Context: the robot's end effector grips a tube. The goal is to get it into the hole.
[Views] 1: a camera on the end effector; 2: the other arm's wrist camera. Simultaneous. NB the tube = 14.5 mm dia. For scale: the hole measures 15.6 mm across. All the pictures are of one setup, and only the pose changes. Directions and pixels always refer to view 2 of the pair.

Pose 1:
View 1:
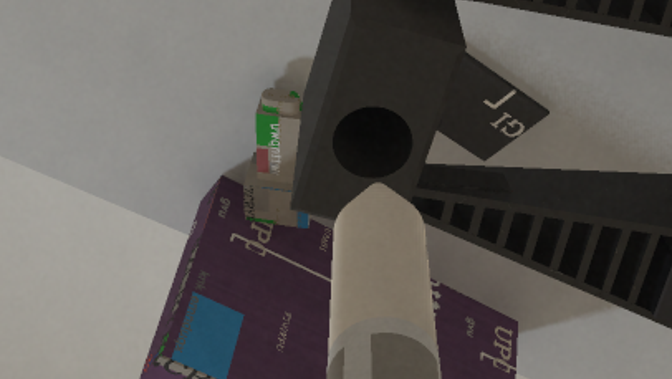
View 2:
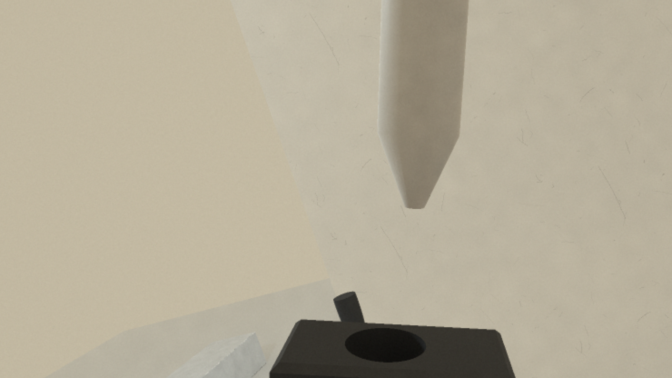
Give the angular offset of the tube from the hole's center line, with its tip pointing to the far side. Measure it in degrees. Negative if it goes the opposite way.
0
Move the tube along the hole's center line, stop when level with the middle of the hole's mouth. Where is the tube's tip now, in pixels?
(407, 343)

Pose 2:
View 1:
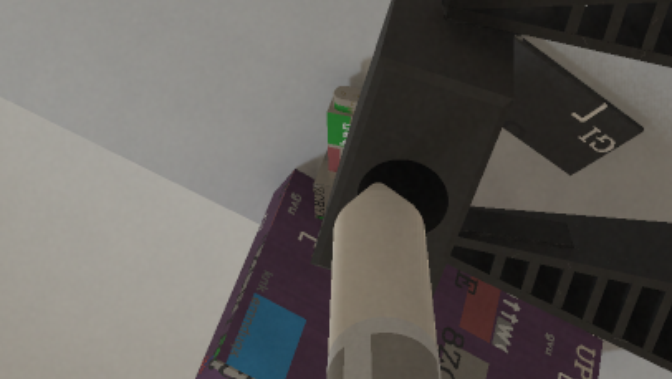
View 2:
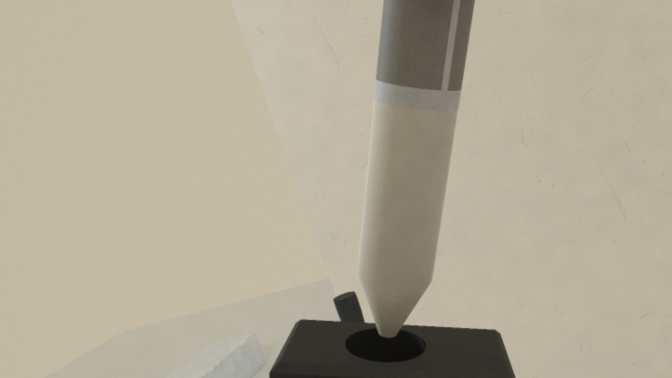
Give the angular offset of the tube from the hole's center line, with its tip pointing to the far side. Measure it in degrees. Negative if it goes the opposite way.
+7
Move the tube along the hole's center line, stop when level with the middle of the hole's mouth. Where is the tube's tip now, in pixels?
(387, 334)

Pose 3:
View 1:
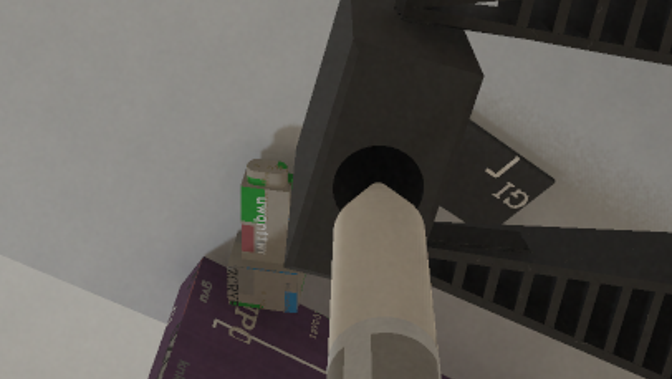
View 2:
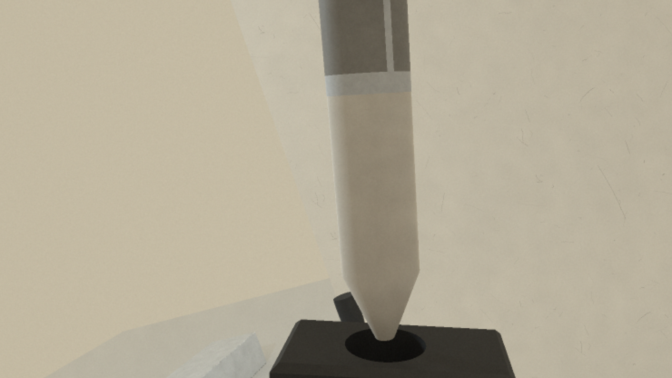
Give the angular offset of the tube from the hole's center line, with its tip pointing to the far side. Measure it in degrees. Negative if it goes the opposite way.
0
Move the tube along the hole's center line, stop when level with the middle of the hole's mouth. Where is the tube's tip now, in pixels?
(384, 343)

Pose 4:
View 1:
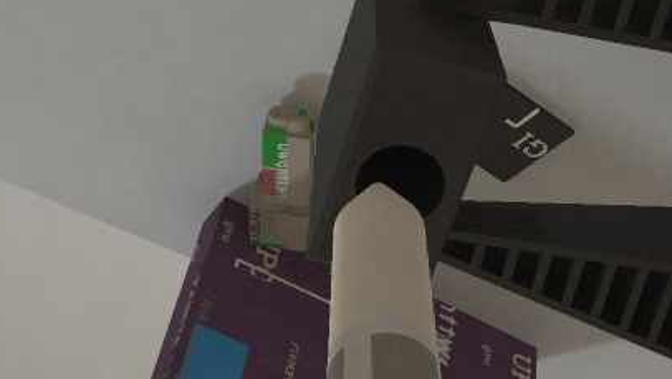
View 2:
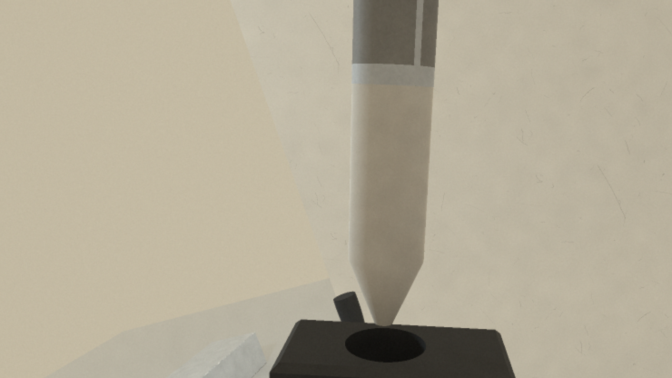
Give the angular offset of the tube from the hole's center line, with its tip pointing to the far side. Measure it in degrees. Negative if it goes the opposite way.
0
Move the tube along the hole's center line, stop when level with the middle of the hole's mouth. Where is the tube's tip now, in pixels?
(382, 335)

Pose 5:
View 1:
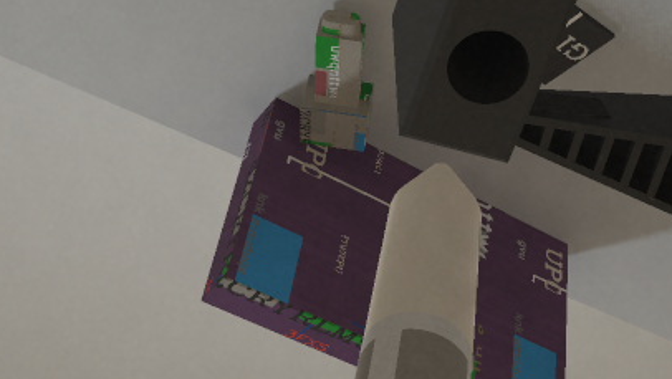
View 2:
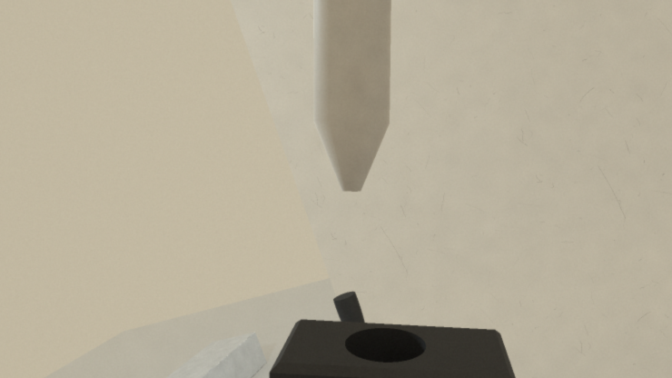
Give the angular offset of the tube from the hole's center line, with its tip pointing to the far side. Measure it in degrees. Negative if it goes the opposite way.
-8
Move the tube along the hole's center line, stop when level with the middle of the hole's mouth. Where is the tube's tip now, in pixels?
(348, 324)

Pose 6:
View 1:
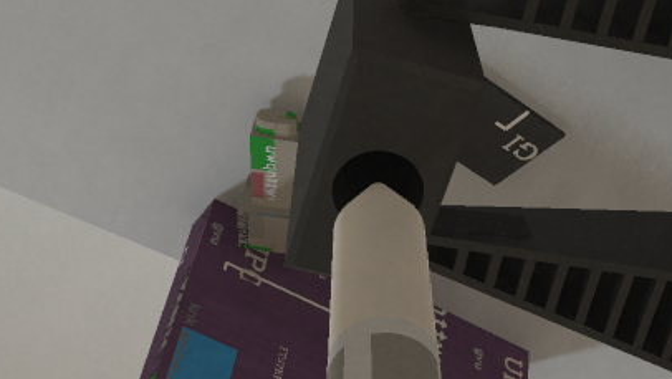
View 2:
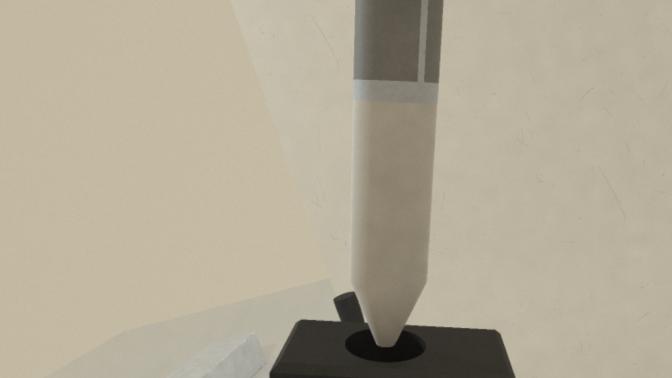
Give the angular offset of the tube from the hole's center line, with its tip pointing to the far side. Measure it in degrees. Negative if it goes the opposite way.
0
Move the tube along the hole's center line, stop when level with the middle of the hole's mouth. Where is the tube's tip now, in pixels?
(385, 344)
